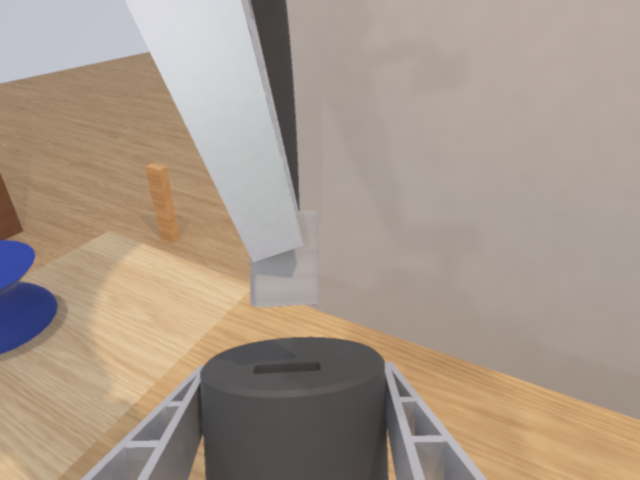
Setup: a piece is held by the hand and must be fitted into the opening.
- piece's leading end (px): (284,303)
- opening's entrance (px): (287,367)
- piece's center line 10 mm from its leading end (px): (284,261)
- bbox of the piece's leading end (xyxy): [249, 300, 319, 308]
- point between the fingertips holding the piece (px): (281,251)
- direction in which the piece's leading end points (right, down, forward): [0.00, 1.00, 0.02]
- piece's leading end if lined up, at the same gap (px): (284,302)
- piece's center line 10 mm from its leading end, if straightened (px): (282,261)
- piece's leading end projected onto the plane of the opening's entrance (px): (287,370)

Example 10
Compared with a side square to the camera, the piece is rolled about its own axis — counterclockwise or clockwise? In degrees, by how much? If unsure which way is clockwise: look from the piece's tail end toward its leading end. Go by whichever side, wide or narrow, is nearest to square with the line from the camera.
counterclockwise, 15 deg

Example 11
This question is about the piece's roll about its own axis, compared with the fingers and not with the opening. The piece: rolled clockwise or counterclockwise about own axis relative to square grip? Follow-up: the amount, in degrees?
counterclockwise, 20 deg

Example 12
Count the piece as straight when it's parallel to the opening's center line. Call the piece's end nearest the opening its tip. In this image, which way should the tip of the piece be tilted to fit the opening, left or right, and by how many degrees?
Right, 2 degrees

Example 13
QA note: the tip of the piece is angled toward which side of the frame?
Left

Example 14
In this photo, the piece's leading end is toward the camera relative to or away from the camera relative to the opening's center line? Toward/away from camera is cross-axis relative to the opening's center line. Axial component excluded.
toward

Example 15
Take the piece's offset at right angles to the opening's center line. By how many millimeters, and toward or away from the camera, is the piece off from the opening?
2 mm toward the camera.

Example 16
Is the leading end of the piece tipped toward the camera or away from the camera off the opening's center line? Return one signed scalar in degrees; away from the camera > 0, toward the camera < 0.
-1

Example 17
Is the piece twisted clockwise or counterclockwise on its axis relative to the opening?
counterclockwise

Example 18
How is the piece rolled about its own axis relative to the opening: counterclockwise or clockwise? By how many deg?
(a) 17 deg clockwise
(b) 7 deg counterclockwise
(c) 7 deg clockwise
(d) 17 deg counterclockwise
d
